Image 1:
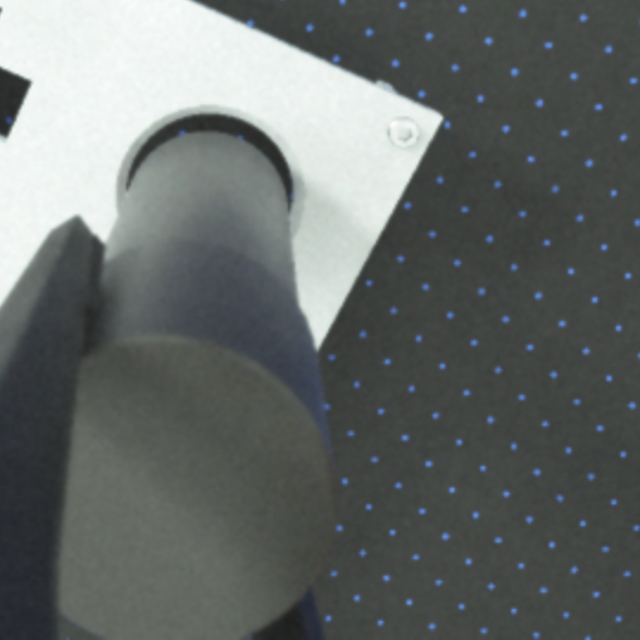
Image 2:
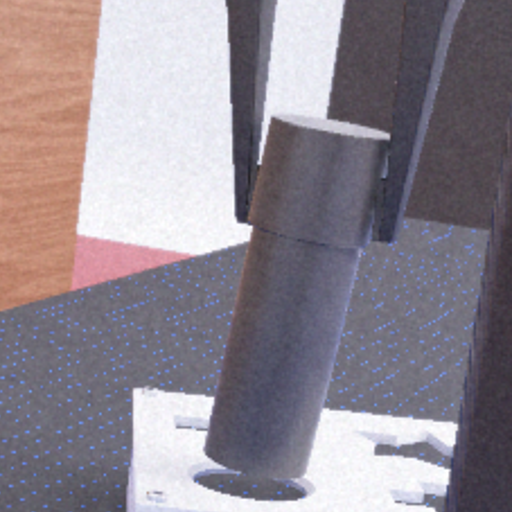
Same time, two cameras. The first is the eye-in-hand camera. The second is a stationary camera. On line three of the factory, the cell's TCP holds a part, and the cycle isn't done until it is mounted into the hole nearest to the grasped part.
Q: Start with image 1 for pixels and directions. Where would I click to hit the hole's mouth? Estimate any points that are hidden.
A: [209, 197]

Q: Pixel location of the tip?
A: [207, 209]

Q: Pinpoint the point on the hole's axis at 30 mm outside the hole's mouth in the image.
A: [211, 260]

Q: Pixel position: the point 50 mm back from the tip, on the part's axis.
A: [191, 315]

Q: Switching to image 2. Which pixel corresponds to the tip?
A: [254, 459]

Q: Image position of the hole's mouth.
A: [250, 480]

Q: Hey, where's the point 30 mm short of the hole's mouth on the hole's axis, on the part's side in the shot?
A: [266, 378]

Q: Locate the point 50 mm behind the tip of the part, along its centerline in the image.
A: [294, 289]

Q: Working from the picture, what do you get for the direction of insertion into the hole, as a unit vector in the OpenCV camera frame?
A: [-0.09, 0.95, 0.30]

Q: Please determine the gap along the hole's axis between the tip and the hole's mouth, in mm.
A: 6.0 mm

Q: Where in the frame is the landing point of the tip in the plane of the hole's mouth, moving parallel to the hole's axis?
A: [251, 479]

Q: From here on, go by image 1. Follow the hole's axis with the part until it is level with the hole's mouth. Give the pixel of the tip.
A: [206, 198]

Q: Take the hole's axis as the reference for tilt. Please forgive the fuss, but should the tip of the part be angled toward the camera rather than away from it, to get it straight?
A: Yes

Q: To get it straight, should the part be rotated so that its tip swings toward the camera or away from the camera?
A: Toward the camera

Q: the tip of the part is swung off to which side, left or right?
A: right

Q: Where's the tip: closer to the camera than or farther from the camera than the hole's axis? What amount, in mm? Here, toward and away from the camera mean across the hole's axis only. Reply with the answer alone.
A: farther, 0.3 mm

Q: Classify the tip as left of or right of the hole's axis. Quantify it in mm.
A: left, 0.6 mm

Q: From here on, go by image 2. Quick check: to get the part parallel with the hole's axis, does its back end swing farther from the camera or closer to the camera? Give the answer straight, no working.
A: farther

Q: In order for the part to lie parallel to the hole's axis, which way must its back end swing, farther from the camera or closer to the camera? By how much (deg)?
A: farther, 2°
